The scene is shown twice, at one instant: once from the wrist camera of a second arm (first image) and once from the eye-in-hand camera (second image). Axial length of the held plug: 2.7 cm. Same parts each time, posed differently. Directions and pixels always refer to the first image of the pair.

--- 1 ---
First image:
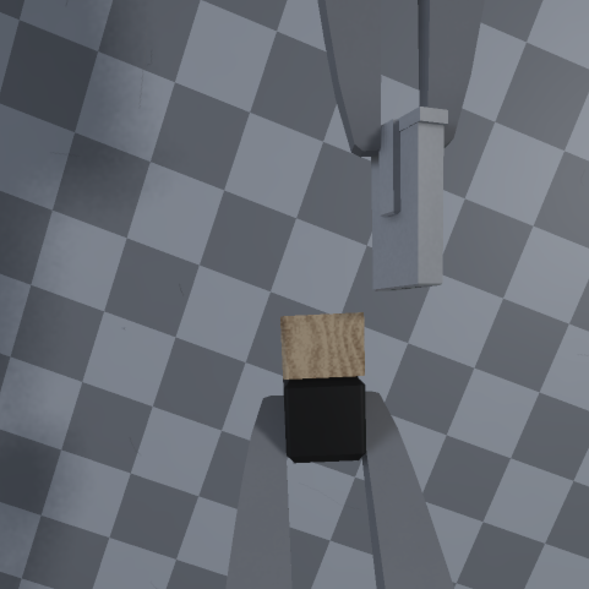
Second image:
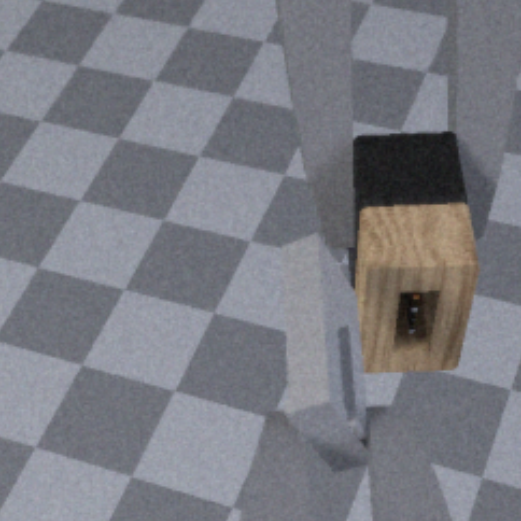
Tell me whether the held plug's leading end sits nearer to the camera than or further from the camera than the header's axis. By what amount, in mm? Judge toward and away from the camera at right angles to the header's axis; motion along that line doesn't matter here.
Nearer, 14.0 mm
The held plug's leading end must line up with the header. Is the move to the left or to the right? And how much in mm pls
Left, 16.4 mm
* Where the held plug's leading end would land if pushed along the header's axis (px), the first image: [406, 309]

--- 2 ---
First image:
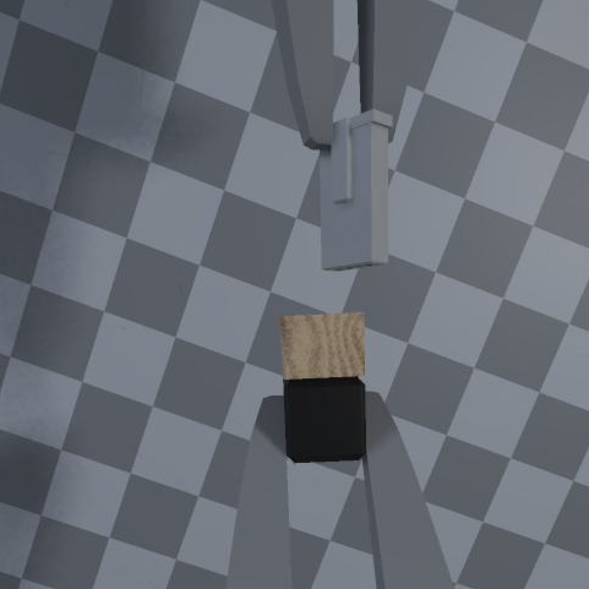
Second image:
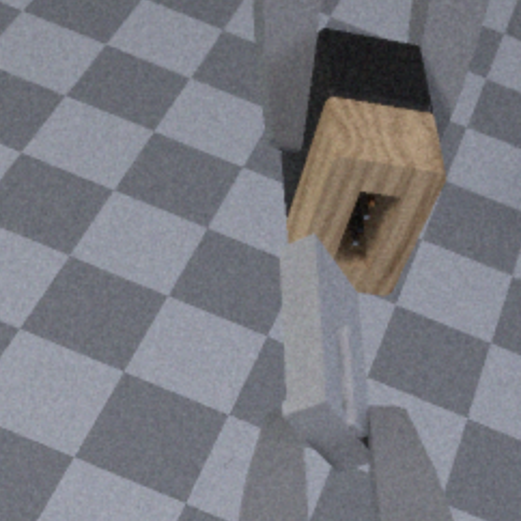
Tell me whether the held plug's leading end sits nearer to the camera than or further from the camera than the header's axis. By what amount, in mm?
0.0 mm
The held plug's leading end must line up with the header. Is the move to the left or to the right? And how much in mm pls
Left, 7.4 mm
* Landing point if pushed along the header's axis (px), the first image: [354, 313]

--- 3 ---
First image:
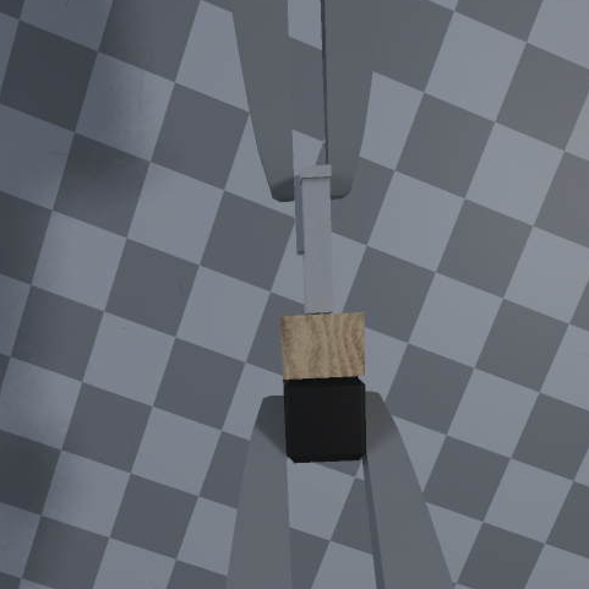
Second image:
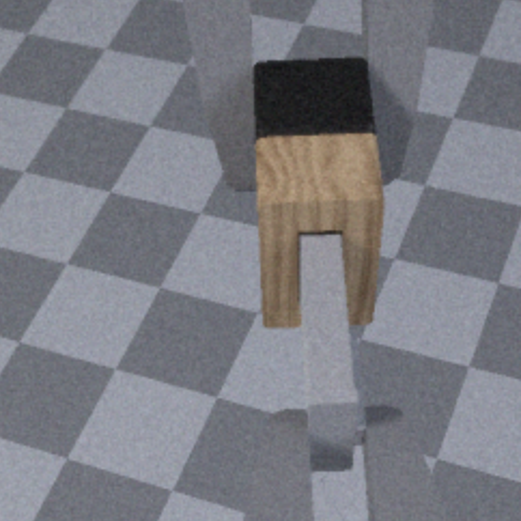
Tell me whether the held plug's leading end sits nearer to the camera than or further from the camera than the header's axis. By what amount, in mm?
0.0 mm
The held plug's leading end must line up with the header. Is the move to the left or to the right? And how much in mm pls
0.0 mm
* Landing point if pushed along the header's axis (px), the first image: [318, 315]
